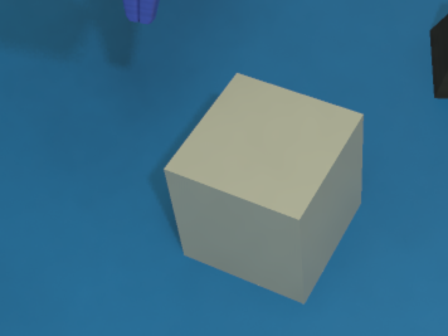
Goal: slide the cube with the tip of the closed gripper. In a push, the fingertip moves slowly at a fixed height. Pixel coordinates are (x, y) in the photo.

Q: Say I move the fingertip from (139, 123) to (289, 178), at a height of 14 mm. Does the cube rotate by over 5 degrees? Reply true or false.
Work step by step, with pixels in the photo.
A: In the photo, it goes mostly right.
The center of mass is at (270, 187). Projected to the push's height, it's at (272, 209).
The push's line passes above the center of mass.
Pushing right, above the center of mass, turns it clockwise.
Answer: true
